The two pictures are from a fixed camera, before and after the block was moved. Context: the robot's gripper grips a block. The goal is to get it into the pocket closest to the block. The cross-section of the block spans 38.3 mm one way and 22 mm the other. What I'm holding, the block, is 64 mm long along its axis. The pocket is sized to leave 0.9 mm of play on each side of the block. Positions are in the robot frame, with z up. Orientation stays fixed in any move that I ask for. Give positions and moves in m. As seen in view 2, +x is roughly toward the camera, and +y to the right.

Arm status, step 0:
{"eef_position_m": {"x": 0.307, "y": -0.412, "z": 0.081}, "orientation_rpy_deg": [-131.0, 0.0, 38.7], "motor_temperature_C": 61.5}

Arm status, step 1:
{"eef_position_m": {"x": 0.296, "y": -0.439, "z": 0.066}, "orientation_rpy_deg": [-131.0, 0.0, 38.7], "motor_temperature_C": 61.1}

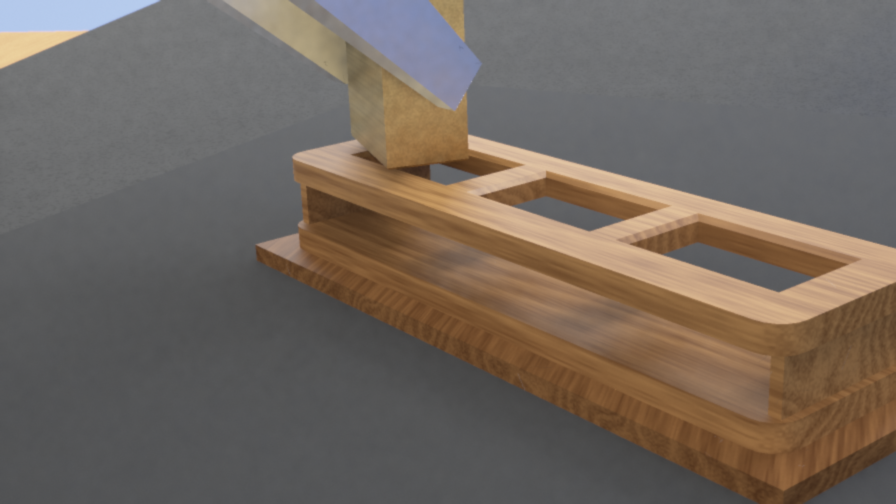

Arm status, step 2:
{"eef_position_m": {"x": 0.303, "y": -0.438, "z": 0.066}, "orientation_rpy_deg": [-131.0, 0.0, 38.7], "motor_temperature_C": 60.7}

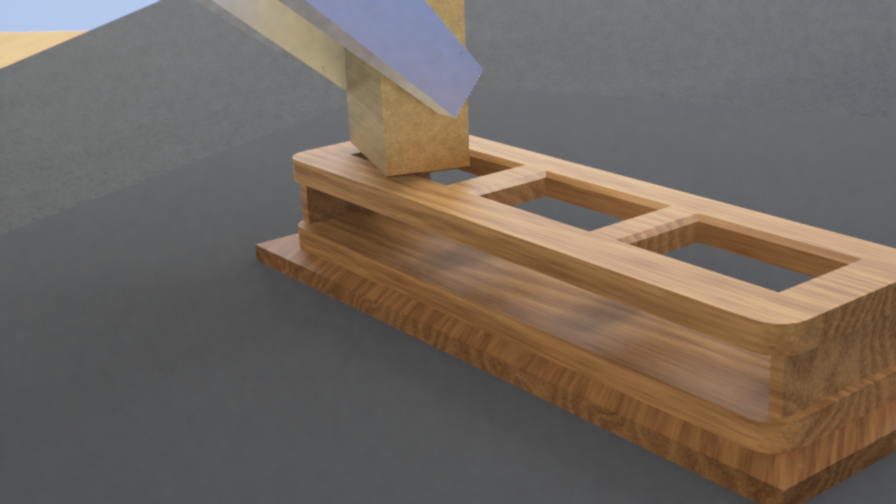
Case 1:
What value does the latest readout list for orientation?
[-131.0, 0.0, 38.7]
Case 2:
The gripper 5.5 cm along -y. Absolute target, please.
{"x": 0.303, "y": -0.493, "z": 0.066}
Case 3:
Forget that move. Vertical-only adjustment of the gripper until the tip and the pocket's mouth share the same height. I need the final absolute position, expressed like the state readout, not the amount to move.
{"x": 0.303, "y": -0.438, "z": 0.064}
